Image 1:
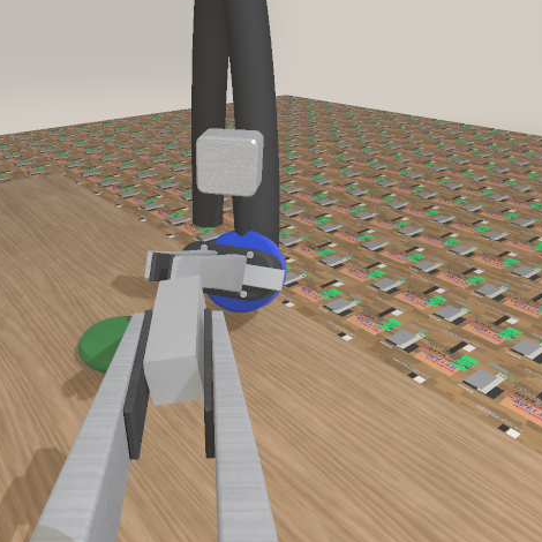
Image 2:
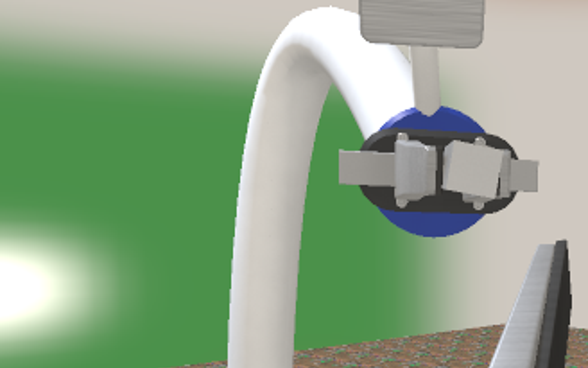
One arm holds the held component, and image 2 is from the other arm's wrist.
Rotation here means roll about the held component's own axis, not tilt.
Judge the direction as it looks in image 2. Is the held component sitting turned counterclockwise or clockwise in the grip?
Clockwise

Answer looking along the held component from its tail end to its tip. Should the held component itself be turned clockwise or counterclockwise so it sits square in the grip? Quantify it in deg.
Clockwise, 9°

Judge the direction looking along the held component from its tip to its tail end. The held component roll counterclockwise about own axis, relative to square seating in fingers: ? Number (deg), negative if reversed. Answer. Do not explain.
-9

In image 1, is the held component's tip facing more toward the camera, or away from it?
Away
